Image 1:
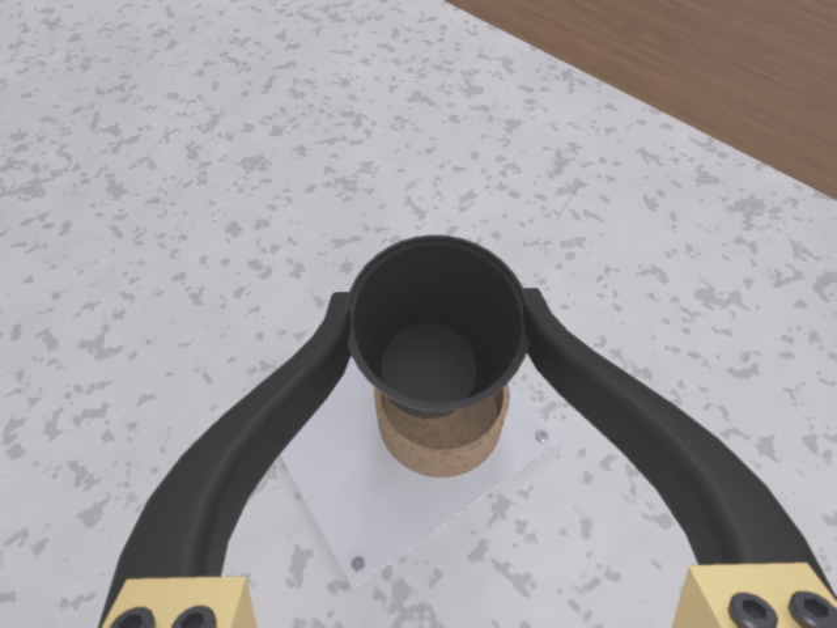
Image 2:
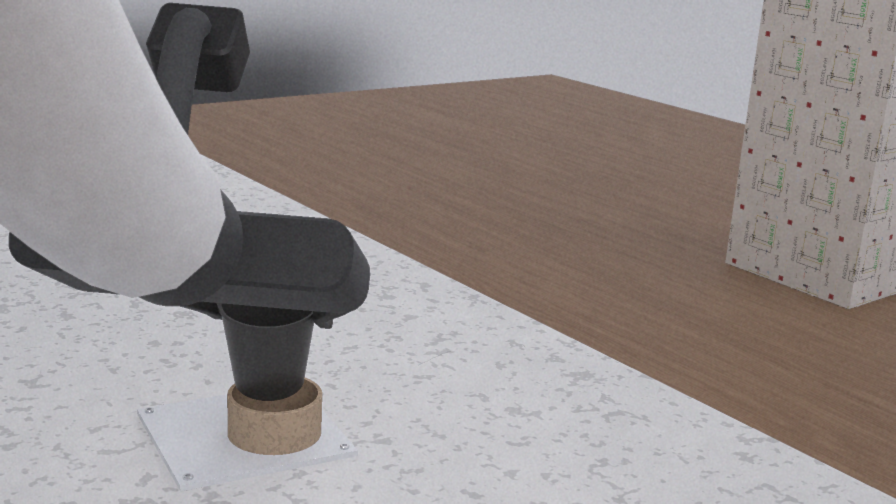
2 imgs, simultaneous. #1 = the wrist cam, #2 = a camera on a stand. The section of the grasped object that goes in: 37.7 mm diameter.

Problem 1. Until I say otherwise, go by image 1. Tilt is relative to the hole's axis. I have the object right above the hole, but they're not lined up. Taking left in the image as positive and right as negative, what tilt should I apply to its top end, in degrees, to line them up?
3°

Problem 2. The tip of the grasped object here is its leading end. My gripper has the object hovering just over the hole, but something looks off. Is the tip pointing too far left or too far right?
Too far left.

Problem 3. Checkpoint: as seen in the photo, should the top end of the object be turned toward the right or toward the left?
left

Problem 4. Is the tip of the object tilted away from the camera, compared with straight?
Yes

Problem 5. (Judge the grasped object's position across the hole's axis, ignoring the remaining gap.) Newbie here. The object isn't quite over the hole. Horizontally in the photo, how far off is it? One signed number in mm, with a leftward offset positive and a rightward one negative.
+5.2 mm

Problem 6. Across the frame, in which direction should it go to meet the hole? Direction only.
right

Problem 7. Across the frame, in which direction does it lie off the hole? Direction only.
left

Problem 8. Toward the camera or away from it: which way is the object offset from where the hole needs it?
Away

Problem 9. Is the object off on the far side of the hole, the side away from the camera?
Yes
